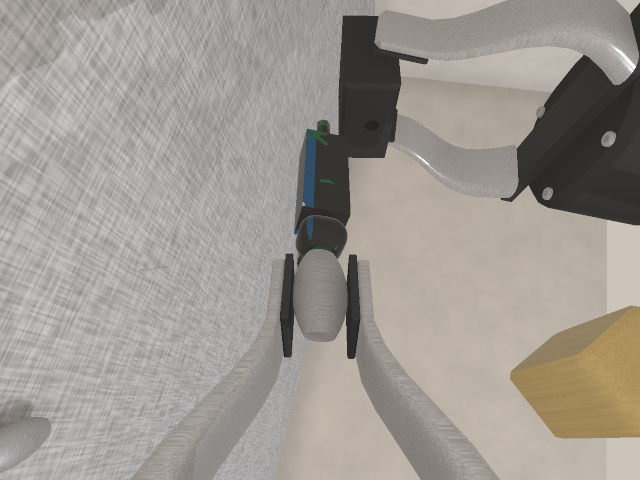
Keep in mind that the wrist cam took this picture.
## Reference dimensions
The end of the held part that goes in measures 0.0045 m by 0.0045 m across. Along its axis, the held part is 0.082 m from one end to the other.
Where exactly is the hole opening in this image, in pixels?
[371, 125]
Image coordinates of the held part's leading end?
[323, 124]
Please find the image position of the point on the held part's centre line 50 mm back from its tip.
[321, 231]
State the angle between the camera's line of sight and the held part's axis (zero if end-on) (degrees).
35°
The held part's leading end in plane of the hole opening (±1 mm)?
Yes
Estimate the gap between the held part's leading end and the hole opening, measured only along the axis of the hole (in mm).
0.7 mm
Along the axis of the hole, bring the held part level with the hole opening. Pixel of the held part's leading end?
[323, 123]
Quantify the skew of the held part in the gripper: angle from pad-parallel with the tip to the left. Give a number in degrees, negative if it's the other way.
0
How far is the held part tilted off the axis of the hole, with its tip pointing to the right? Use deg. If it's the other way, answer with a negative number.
-1
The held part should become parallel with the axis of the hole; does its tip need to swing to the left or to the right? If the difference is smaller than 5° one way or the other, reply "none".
none
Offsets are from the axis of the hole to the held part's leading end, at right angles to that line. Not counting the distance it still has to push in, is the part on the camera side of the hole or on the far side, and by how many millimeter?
On the camera side, 2.0 mm.
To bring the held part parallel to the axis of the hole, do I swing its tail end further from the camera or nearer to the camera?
Further
